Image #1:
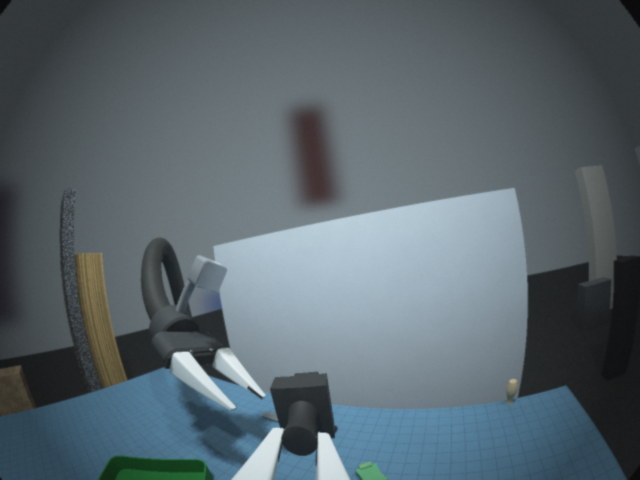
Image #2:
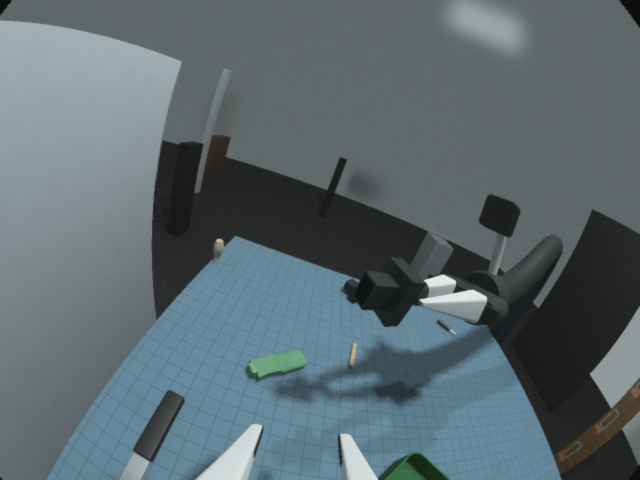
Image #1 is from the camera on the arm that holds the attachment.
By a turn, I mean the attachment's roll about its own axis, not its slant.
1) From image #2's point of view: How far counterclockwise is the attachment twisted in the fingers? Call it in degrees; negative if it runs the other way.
-14
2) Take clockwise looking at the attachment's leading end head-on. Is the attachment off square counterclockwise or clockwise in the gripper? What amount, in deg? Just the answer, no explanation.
clockwise, 14 deg
